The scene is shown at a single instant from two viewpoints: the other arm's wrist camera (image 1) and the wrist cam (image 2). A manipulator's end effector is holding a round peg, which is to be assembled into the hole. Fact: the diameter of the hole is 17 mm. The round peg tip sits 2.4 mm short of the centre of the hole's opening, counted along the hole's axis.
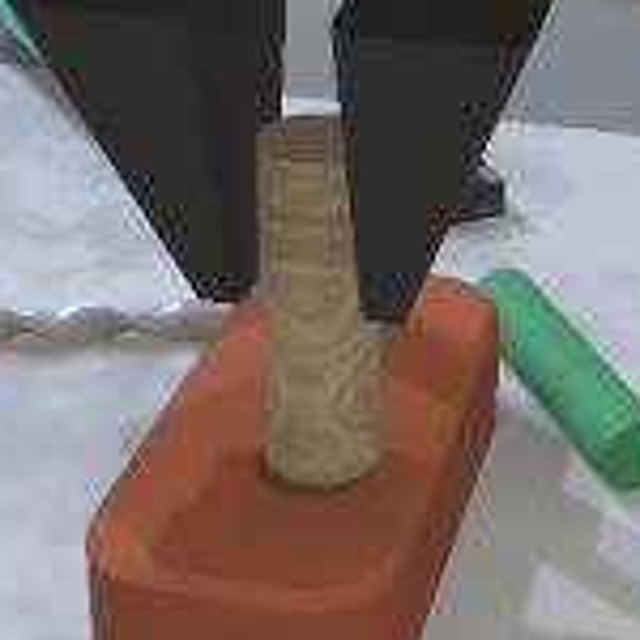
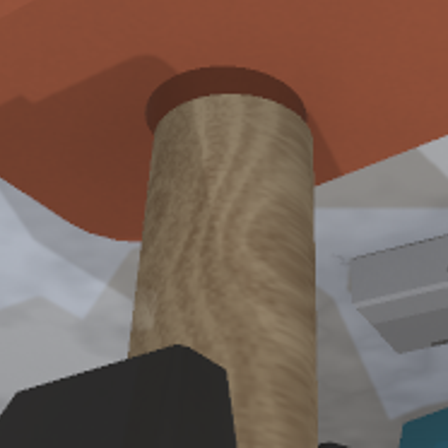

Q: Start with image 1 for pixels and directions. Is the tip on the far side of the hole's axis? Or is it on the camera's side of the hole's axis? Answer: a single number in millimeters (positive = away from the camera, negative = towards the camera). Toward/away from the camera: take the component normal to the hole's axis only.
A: 0
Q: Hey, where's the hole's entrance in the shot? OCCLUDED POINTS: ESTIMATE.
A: (312, 462)
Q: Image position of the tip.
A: (322, 449)
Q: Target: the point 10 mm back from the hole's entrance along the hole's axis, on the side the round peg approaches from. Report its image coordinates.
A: (311, 402)
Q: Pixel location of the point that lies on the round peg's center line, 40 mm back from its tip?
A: (318, 196)
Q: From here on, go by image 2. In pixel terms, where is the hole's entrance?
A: (226, 117)
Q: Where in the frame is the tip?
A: (233, 143)
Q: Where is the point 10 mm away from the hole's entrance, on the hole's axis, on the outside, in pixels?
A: (221, 202)
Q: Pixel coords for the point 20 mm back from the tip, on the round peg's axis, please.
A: (223, 332)
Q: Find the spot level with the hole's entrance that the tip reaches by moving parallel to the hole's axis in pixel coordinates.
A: (234, 124)
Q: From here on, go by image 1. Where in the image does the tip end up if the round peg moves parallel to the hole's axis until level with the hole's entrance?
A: (322, 464)
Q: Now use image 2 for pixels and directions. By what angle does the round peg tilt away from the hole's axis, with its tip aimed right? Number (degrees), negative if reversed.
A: 0
